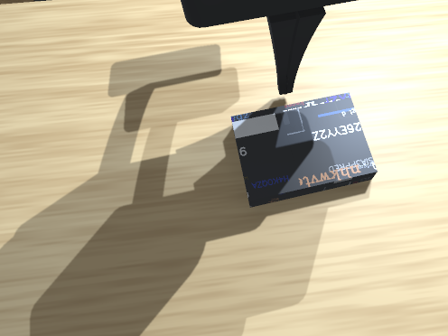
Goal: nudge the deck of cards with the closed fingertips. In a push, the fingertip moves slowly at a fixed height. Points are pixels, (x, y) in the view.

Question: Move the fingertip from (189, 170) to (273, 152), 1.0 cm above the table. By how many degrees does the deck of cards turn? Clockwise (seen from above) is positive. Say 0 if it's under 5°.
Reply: 0
